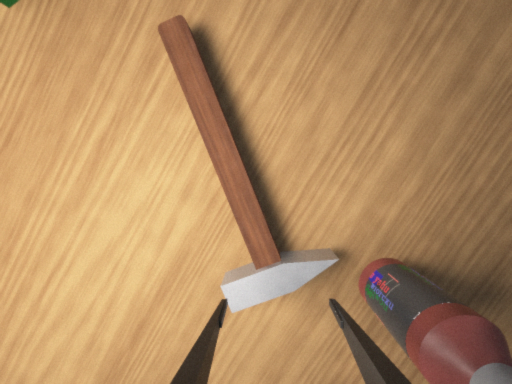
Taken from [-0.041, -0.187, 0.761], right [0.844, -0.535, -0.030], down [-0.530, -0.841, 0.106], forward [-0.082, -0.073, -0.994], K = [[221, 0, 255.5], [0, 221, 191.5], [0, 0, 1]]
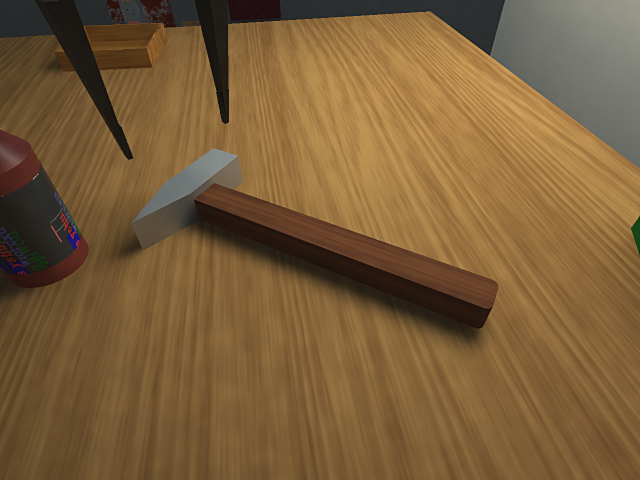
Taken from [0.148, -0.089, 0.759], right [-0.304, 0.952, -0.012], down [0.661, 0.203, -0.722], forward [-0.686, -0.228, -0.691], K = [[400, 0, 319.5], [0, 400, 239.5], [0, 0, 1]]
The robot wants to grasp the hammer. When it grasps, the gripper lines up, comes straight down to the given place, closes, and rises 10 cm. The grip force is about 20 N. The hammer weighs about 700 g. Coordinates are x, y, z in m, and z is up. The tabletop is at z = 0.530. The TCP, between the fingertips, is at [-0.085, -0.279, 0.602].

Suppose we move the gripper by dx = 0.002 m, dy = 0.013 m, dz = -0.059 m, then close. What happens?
A finger hits the hammer on the way in.

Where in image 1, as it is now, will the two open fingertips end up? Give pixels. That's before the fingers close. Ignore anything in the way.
[231, 256] and [306, 255]

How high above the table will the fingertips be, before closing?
0.013 m

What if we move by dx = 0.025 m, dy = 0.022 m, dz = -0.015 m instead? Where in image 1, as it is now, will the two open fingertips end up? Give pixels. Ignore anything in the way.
[241, 253] and [335, 252]

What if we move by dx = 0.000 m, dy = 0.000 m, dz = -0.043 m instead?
[234, 274] and [315, 274]

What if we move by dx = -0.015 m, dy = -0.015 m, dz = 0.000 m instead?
[222, 325] and [321, 326]

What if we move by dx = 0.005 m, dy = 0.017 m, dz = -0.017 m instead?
[224, 270] and [317, 269]

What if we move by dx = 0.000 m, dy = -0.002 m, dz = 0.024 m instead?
[223, 324] and [341, 325]

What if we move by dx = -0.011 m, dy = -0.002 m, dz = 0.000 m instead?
[217, 311] and [317, 311]

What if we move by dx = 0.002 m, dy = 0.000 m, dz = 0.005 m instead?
[228, 303] and [332, 303]

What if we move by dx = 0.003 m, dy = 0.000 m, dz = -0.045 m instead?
[237, 272] and [317, 272]
